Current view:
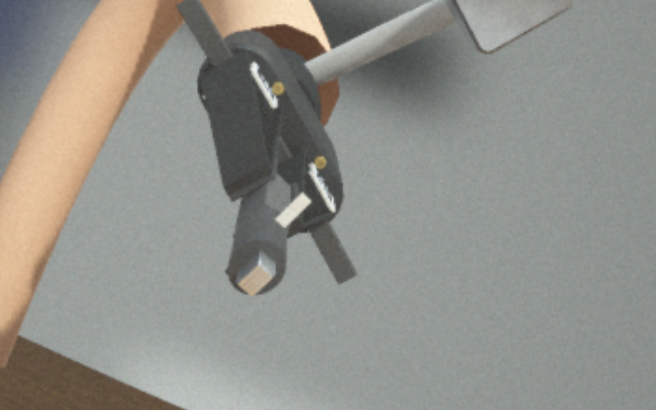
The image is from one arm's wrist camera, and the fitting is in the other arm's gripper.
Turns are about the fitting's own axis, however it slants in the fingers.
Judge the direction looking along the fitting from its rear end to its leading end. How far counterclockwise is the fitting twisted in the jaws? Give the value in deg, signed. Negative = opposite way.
-17
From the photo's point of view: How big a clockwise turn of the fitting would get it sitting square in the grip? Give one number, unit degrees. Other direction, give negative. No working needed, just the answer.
17
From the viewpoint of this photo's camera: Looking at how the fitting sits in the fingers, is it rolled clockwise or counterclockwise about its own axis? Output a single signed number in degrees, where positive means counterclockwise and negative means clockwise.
17
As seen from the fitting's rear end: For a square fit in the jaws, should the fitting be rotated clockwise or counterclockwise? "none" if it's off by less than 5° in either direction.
counterclockwise
